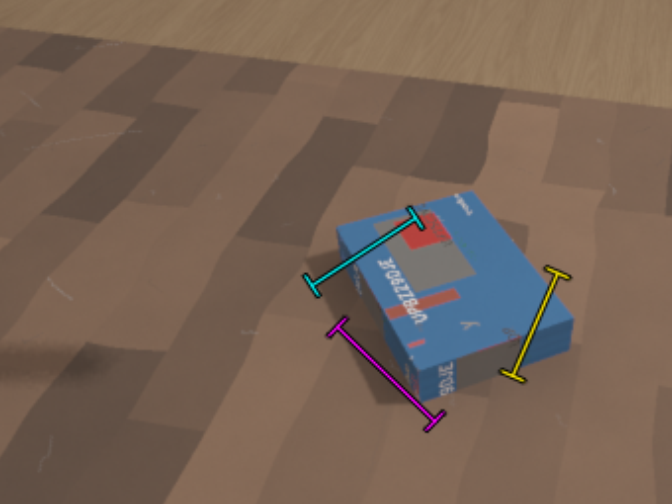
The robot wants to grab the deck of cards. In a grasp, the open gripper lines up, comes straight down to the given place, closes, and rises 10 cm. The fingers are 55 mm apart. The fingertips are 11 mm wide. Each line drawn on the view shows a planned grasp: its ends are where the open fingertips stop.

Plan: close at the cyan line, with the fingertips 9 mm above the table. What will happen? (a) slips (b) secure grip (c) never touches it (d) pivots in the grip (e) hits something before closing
e
